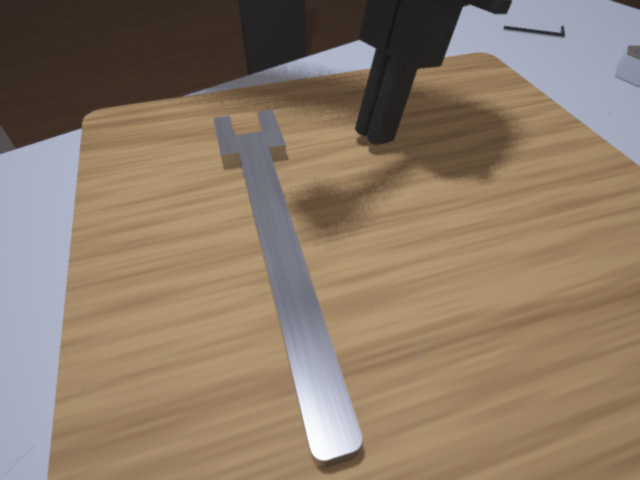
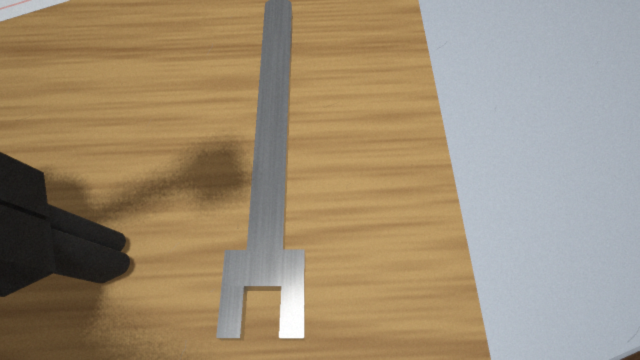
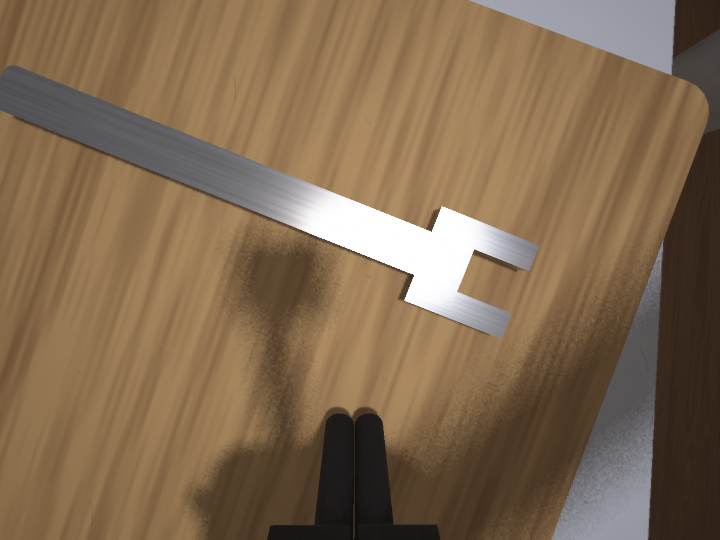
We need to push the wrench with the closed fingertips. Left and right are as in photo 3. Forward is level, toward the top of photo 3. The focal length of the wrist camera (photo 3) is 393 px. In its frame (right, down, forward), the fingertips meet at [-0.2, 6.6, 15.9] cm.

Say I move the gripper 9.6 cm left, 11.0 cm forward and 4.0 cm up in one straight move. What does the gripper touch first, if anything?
Nothing
